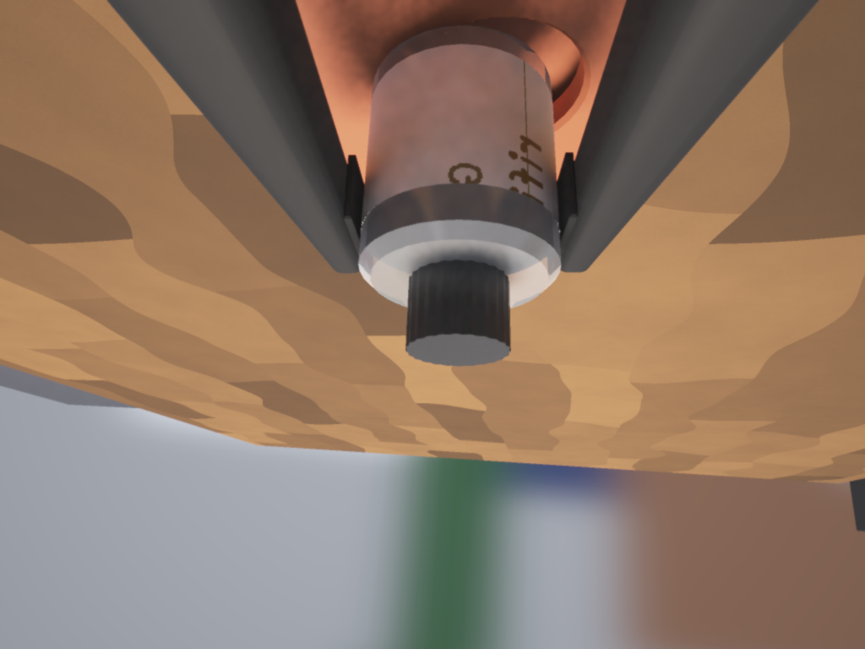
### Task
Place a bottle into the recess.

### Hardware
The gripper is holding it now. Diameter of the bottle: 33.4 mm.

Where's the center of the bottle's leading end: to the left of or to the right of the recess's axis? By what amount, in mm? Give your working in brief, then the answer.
Leading end at [461, 90], recess at [494, 95]
Gap along the axis ≈ 1.1 mm
Pushed straight in, it lands at [461, 85]
Its miss has a component of 32.3 px left
Scale that way ≈ 5.22 px/mm
Offset = 32.3 / 5.22 = 6.2 mm
=> Left, 6.2 mm

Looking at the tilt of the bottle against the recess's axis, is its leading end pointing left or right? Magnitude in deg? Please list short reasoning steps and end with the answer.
Leading end at [461, 90]
50 mm back along its center line: [457, 339]
If it were straight, that would be at [478, 340]
The difference has a component of 20.1 px left
At about 6.24 px/mm, that's 20.1 / 6.24 = 3.2 mm
Its rear end leans asin(3.2 / 50) = 4° that way, so its leading end points right
=> Right, 4°

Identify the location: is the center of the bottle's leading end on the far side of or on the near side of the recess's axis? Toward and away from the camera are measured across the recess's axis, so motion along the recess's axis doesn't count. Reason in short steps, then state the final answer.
Leading end at [461, 90], recess at [494, 95]
Gap along the axis ≈ 1.1 mm
Pushed straight in, it lands at [461, 85]
Its miss has a component of 13.6 px to the near side
Scale that way ≈ 3.69 px/mm
Offset = 13.6 / 3.69 = 3.7 mm
=> Near side
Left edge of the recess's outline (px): [407, 106]
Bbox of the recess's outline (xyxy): [405, 21, 584, 150]
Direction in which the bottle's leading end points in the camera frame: [0.03, -0.94, 0.35]
